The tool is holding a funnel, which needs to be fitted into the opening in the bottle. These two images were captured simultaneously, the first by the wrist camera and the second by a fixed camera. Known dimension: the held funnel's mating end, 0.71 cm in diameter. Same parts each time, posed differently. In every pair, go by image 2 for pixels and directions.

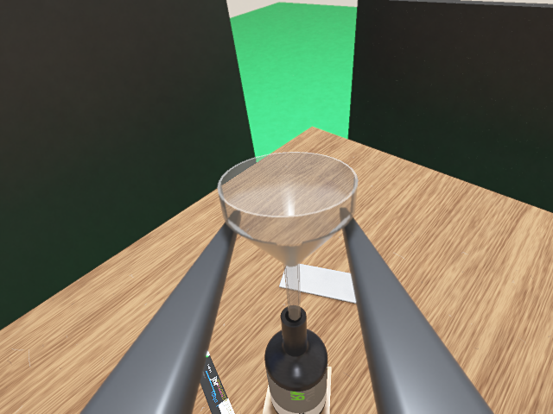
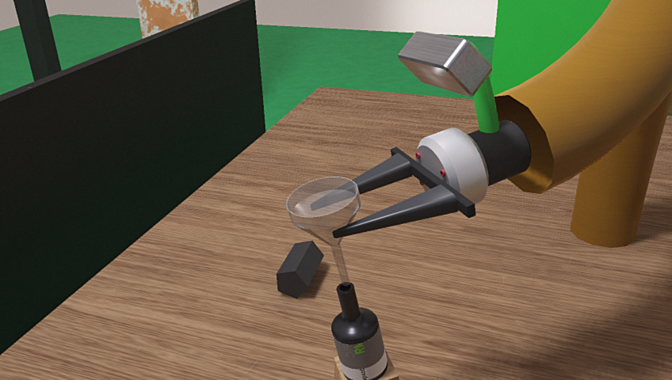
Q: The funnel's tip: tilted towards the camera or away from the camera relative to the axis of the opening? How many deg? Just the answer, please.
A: 0 degrees

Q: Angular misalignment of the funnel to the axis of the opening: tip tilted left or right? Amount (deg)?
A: right, 1 degree
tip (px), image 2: (346, 283)
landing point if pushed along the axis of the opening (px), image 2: (346, 285)

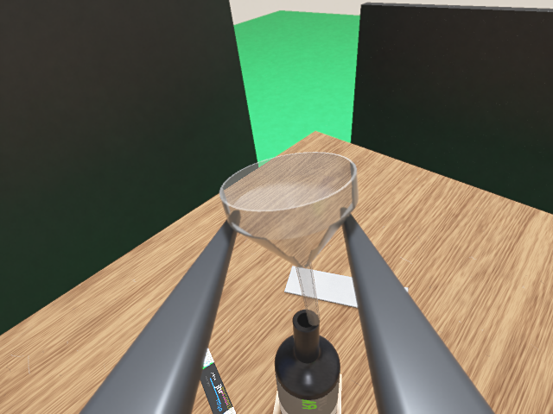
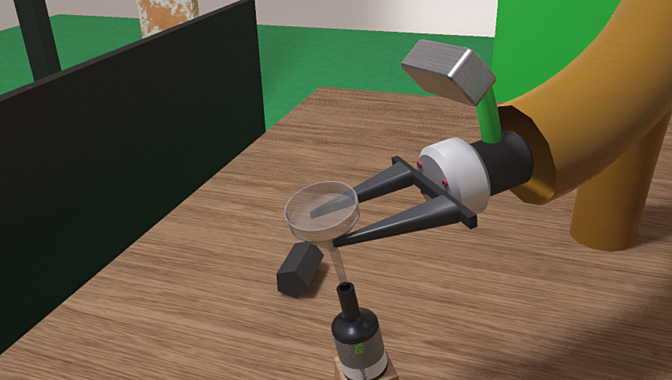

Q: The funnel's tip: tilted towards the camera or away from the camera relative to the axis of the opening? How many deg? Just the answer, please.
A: away, 8 degrees

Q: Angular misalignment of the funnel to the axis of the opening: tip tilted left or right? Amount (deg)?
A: right, 2 degrees
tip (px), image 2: (344, 282)
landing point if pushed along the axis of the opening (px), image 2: (344, 283)

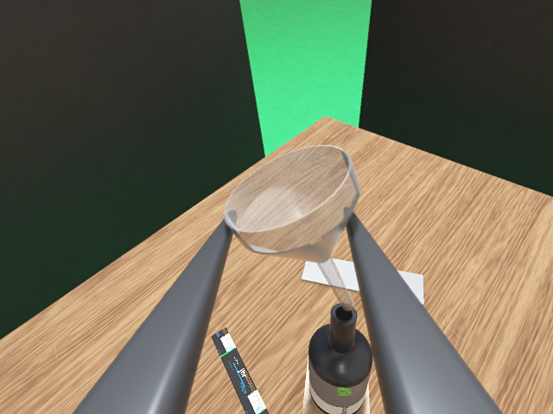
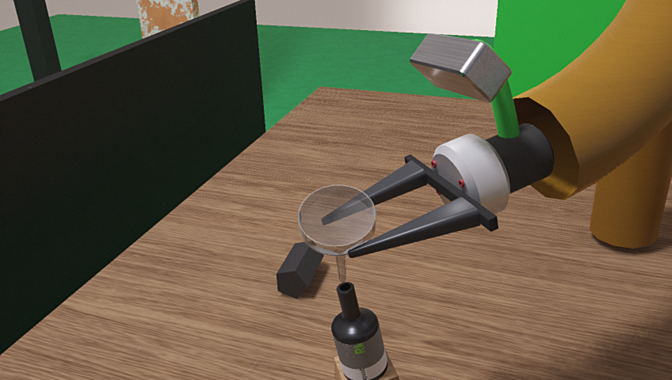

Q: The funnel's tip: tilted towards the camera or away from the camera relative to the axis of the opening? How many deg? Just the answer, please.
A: away, 21 degrees

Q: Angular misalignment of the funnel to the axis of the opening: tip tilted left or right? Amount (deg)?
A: left, 5 degrees
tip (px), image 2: (342, 278)
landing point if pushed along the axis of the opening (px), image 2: (344, 285)

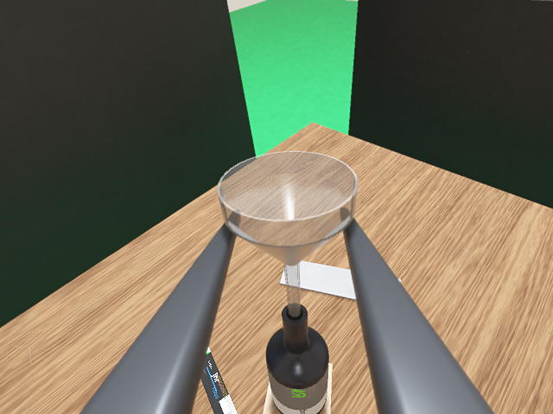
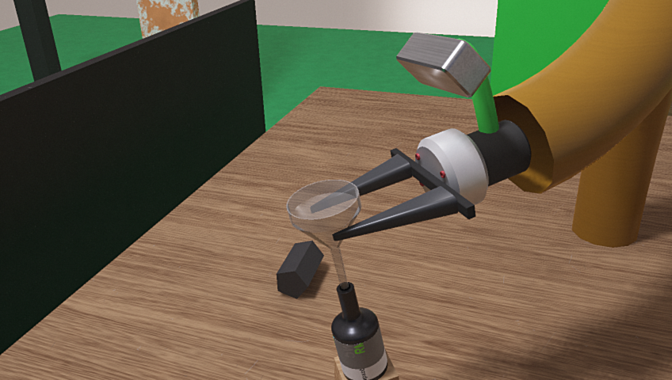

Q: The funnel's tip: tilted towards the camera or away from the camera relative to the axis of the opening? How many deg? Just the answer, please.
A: 0 degrees

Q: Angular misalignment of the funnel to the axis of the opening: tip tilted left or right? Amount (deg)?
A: 0 degrees
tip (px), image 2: (344, 286)
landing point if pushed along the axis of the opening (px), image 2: (344, 287)

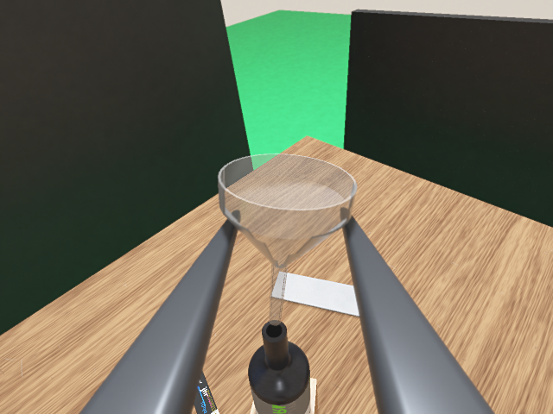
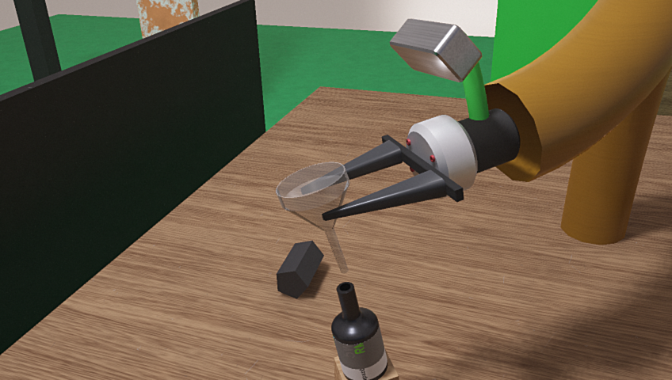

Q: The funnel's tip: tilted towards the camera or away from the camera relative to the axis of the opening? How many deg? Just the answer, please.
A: towards, 6 degrees

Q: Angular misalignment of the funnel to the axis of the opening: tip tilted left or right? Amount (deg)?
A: right, 6 degrees
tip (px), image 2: (344, 271)
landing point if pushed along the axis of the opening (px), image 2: (348, 284)

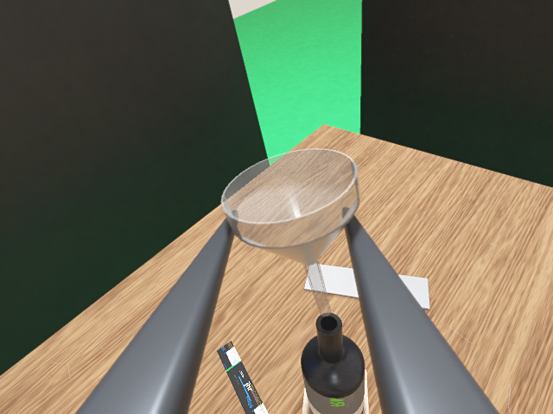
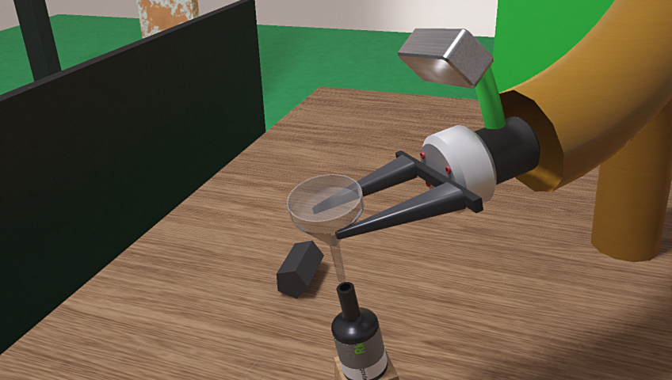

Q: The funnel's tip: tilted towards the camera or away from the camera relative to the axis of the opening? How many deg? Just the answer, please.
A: away, 7 degrees

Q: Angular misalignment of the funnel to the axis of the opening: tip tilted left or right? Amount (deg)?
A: left, 2 degrees
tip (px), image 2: (342, 279)
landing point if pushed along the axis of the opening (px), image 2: (344, 288)
